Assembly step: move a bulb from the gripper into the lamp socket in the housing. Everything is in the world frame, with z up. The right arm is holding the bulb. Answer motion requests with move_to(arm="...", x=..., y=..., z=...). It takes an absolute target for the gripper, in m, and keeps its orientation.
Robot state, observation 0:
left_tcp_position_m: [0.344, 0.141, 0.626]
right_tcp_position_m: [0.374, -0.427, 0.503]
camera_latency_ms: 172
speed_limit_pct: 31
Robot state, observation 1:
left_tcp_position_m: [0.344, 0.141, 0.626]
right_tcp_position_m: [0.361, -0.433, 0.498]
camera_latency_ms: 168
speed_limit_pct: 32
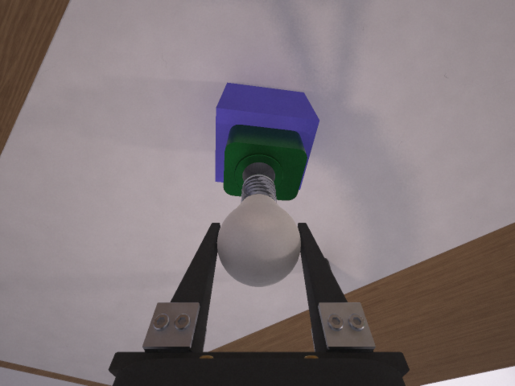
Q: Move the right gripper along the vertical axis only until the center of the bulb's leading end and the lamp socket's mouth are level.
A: move_to(arm="right", x=0.361, y=-0.433, z=0.483)
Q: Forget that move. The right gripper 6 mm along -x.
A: move_to(arm="right", x=0.355, y=-0.433, z=0.498)
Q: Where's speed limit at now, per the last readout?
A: 32%
